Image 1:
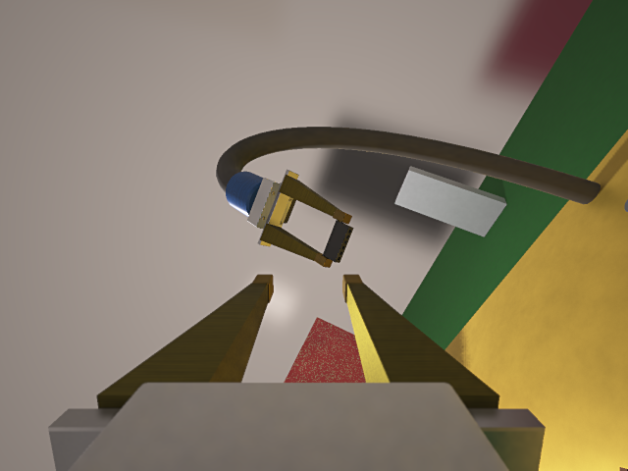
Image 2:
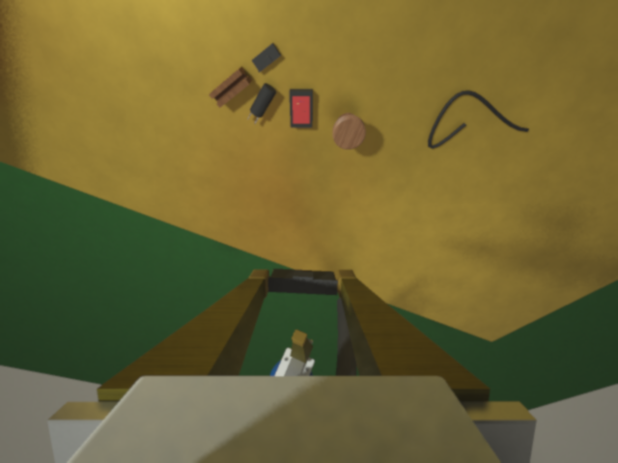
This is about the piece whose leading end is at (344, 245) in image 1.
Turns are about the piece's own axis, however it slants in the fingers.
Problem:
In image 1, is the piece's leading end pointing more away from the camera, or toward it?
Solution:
Toward
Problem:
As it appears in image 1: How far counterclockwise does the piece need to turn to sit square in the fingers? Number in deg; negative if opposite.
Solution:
-3
